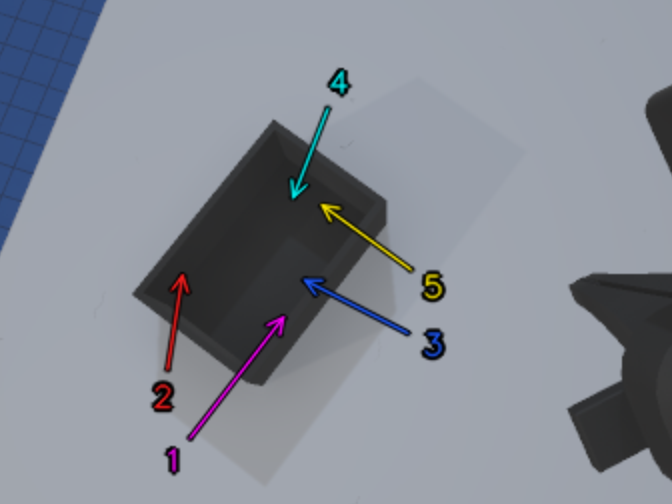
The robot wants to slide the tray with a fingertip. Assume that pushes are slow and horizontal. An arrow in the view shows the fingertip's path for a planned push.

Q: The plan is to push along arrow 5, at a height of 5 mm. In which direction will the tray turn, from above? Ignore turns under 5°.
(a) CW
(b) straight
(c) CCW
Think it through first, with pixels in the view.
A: The push goes from [411, 269] to [322, 205].
In the view, it goes mostly left.
The center of mass is at [269, 258]. Projected to the push's height, it's at [273, 263].
The push's line passes above the center of mass.
Pushing left, above the center of mass, turns it counterclockwise.
Answer: c
